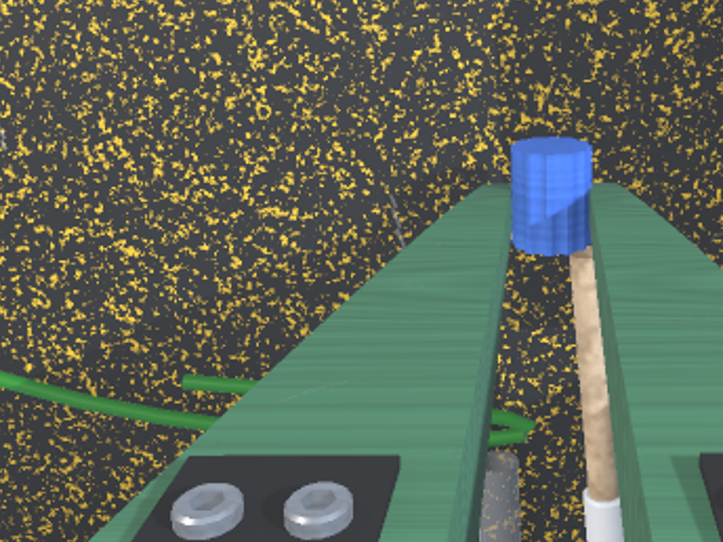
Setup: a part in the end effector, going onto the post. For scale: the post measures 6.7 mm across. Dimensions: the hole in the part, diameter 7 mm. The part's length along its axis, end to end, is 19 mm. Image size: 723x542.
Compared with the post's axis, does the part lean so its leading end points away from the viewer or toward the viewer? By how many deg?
0°
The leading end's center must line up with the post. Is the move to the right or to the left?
Right
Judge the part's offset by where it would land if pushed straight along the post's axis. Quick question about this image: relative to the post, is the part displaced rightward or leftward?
It's displaced leftward.
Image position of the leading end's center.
(551, 242)
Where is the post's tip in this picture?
(586, 252)
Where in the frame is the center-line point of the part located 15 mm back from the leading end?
(551, 165)
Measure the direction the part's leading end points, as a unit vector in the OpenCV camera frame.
[0.00, 0.98, 0.19]
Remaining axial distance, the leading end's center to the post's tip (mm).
2.3 mm
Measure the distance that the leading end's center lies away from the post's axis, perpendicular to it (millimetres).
6.5 mm
